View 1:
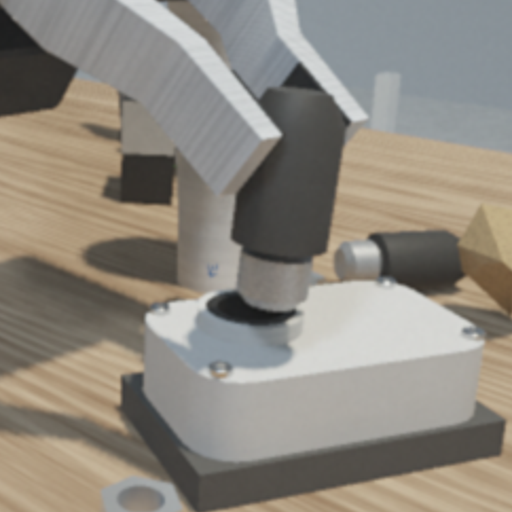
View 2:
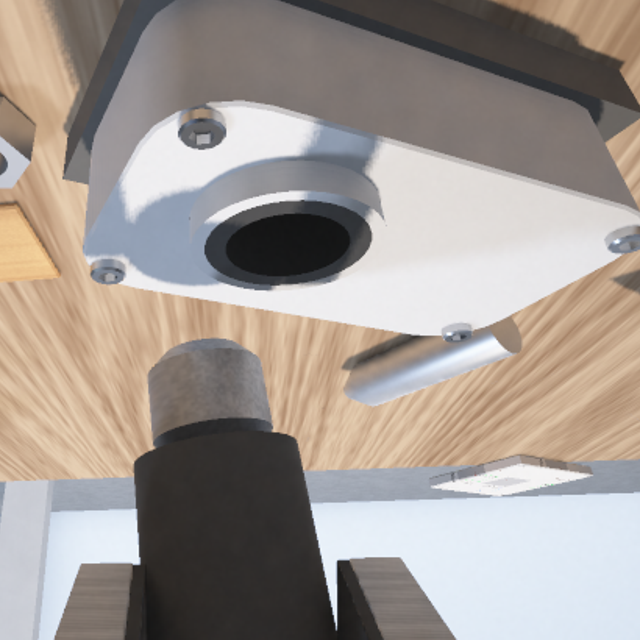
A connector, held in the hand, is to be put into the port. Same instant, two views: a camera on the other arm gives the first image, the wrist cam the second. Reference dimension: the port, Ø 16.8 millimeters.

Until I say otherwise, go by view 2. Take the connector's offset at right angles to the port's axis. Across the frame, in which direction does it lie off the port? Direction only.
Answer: left

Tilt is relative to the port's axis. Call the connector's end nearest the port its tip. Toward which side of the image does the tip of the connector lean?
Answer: Left

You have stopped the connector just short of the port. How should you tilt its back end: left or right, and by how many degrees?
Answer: Left, 5.7°

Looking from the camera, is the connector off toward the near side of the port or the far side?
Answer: Far side

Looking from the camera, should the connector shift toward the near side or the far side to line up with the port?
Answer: Near side

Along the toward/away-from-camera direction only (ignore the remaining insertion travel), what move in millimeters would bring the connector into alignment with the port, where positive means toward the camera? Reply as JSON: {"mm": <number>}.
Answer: {"mm": 14}
